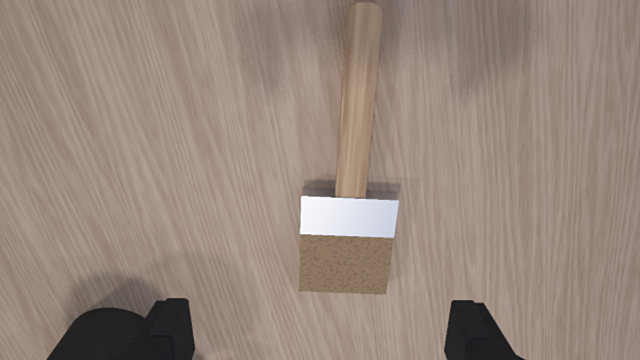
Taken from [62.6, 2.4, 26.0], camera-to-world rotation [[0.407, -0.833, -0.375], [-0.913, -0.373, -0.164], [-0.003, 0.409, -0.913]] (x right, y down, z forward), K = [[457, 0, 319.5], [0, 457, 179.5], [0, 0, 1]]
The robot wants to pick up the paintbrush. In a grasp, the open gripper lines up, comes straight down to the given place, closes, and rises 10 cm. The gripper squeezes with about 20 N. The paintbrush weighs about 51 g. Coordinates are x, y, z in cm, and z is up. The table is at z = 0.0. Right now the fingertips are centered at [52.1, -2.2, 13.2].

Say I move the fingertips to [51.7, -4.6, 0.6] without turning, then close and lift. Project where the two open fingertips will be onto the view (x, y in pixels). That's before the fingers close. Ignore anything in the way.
[278, 199] and [425, 200]

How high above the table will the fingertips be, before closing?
0.6 cm

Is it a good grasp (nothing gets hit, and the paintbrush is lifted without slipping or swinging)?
Yes.
